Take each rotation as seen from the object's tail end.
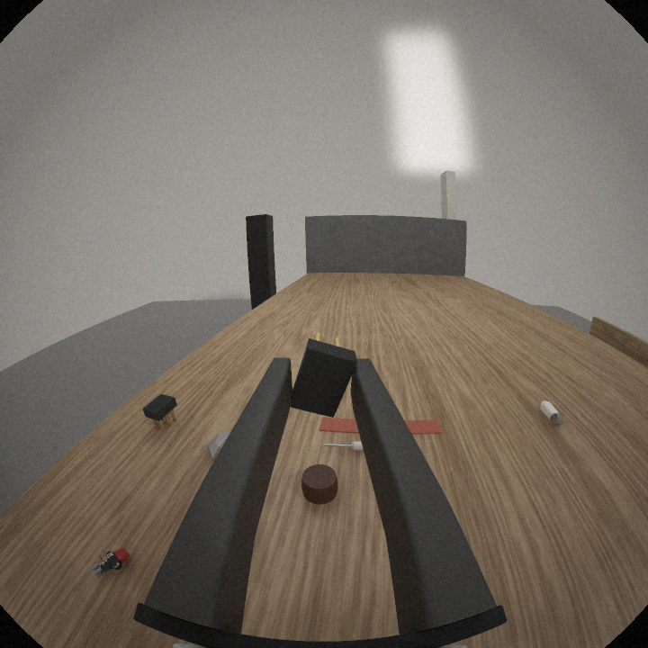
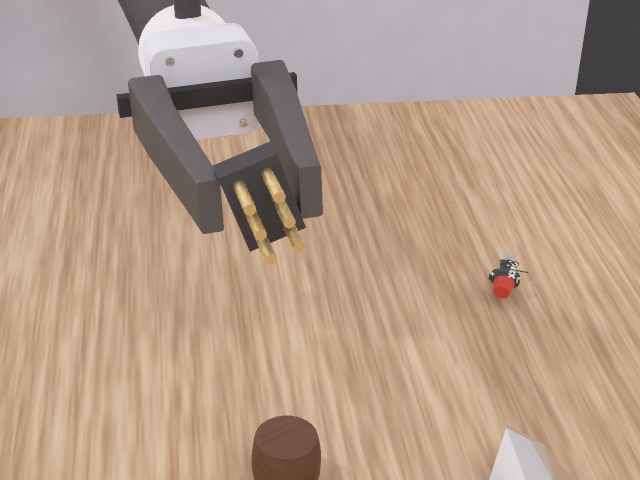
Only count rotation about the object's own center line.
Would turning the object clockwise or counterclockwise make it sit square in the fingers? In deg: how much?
counterclockwise, 17°
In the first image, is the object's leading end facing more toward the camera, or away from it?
away
